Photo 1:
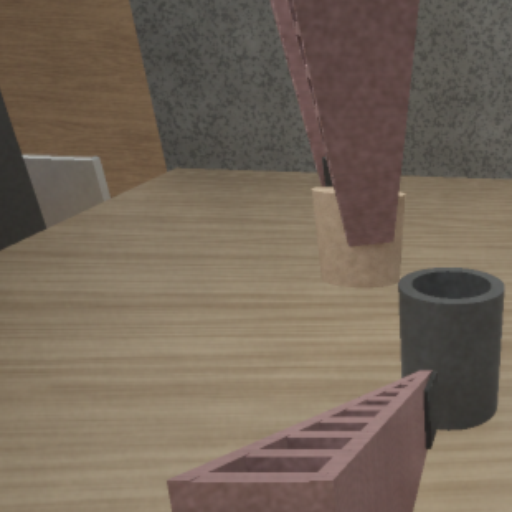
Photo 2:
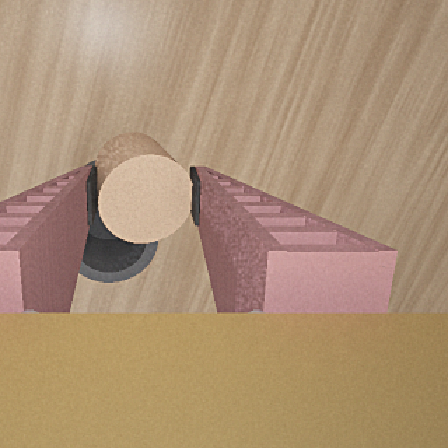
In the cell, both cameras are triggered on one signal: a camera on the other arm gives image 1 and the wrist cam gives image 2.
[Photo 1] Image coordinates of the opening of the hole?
(451, 284)
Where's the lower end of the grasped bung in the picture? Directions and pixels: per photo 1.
(361, 279)
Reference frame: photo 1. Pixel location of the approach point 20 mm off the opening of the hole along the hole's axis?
(452, 237)
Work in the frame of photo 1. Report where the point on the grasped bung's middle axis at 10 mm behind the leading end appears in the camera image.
(360, 254)
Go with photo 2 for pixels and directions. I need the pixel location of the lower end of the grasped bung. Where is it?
(130, 166)
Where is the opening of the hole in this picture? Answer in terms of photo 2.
(110, 240)
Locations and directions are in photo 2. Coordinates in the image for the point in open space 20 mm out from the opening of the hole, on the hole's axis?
(111, 262)
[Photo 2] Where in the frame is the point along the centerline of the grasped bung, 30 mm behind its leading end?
(144, 195)
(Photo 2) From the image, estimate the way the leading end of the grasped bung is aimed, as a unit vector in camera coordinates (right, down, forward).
[-0.20, -0.38, 0.90]
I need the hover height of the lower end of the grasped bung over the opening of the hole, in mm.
2 mm
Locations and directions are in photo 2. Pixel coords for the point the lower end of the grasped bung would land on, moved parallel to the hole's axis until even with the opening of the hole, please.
(130, 165)
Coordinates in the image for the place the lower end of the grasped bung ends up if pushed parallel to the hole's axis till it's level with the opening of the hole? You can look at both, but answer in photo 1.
(361, 284)
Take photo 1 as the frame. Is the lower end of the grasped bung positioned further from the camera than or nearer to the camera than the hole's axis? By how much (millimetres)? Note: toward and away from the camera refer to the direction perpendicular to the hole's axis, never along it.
0 mm
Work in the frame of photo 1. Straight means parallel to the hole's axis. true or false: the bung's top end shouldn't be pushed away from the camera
true
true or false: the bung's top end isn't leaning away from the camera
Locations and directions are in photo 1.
false
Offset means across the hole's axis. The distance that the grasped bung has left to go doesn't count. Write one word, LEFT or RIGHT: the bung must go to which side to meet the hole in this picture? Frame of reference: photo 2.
LEFT
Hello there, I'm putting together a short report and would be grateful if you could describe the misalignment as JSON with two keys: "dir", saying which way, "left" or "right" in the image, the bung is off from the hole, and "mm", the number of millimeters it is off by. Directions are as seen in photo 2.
{"dir": "right", "mm": 12}
